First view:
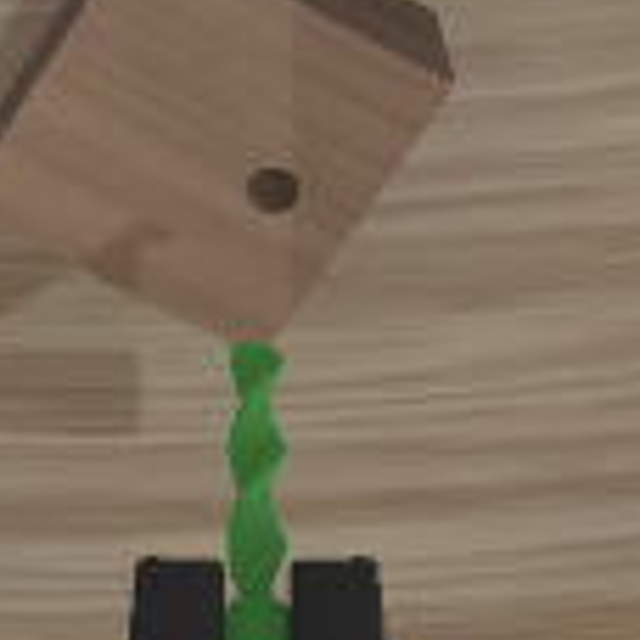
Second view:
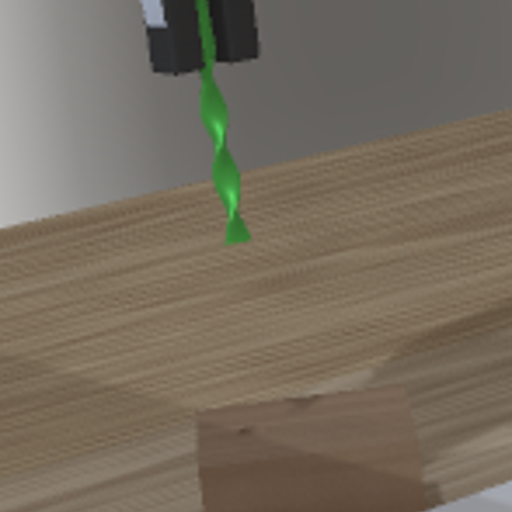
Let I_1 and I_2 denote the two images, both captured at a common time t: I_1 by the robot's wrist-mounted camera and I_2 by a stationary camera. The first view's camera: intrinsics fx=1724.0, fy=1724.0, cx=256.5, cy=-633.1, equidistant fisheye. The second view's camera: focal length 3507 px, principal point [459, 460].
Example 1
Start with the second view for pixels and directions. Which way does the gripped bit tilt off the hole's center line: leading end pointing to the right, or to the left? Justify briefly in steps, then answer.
Leading end at [238, 242]
30 mm back along its center line: [208, 86]
If it were straight, that would be at [218, 86]
The difference has a component of 9.1 px to the left
At about 5.35 px/mm, that's 9.1 / 5.35 = 1.7 mm
Its rear end leans asin(1.7 / 30) = 3° that way, so its leading end points to the right
Final answer: right
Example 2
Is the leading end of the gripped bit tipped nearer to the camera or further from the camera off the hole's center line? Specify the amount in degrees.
nearer, 6°
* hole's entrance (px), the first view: [272, 190]
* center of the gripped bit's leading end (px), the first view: [257, 352]
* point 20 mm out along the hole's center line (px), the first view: [273, 274]
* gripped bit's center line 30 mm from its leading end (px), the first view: [257, 566]
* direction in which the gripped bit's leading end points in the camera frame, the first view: [0.00, -0.12, 0.99]
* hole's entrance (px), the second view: [254, 430]
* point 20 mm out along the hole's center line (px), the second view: [240, 330]
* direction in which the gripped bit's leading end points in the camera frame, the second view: [0.18, 0.97, 0.18]
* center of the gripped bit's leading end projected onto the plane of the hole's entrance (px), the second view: [263, 428]
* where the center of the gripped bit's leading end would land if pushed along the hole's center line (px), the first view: [257, 185]
